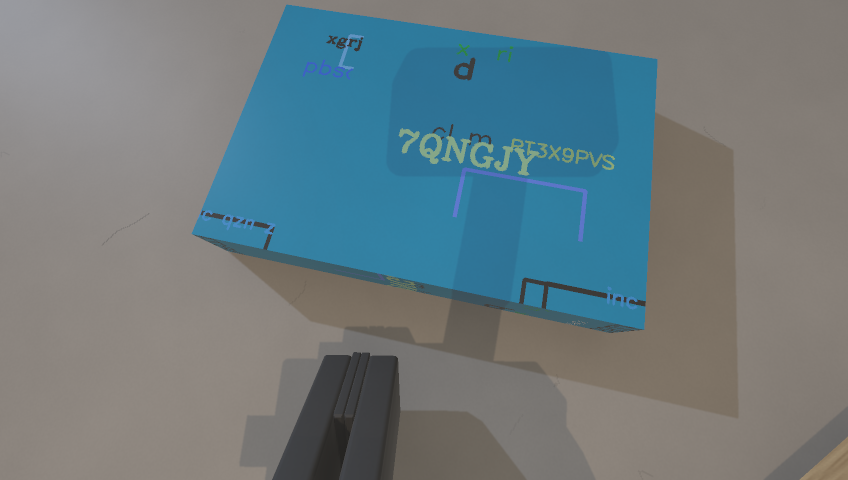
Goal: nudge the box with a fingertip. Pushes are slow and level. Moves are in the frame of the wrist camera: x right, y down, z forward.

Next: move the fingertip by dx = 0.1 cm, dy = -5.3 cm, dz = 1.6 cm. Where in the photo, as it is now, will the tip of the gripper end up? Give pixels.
(375, 215)

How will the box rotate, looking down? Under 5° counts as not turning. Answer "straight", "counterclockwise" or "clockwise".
clockwise

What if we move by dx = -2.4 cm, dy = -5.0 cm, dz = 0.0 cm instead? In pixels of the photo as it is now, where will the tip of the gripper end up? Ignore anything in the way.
(287, 222)

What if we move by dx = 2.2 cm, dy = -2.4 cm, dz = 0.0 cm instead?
(434, 305)

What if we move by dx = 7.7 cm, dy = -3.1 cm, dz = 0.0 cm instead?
(612, 281)
